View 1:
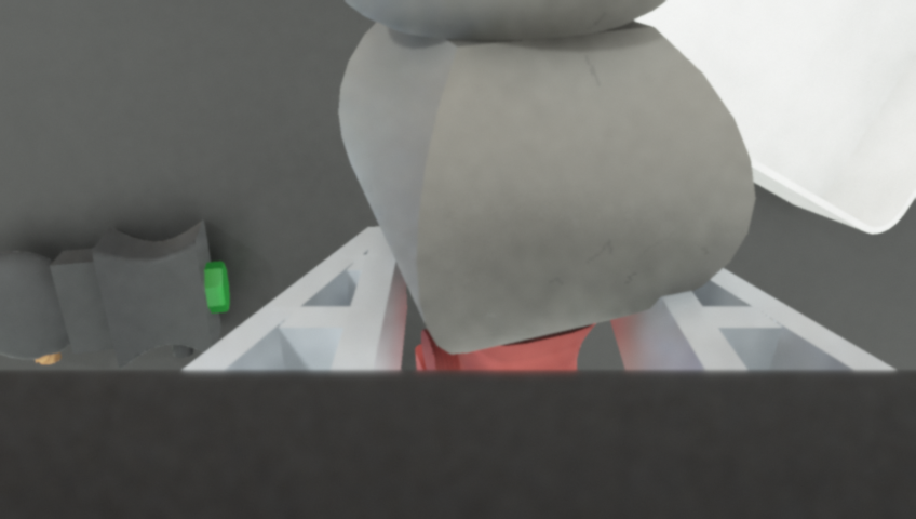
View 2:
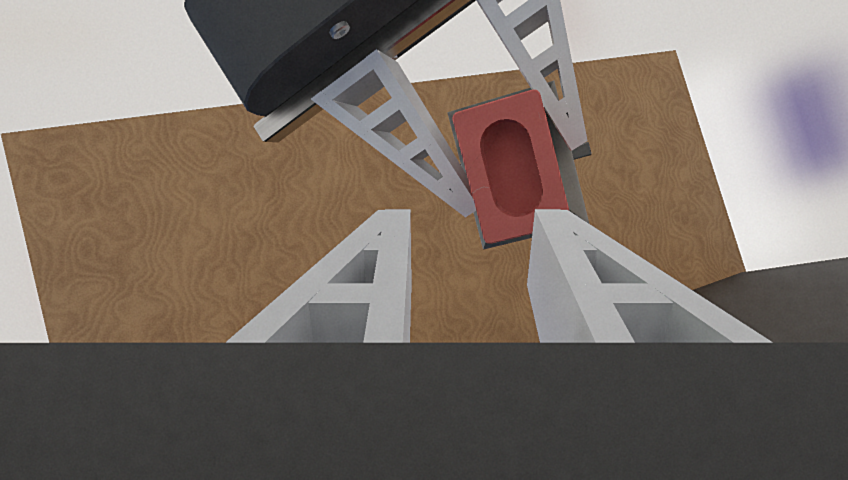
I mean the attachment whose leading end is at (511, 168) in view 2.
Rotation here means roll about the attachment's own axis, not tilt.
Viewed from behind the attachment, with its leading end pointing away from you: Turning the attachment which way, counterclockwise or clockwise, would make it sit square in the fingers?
clockwise
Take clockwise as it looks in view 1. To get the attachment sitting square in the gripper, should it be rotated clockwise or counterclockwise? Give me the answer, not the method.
clockwise
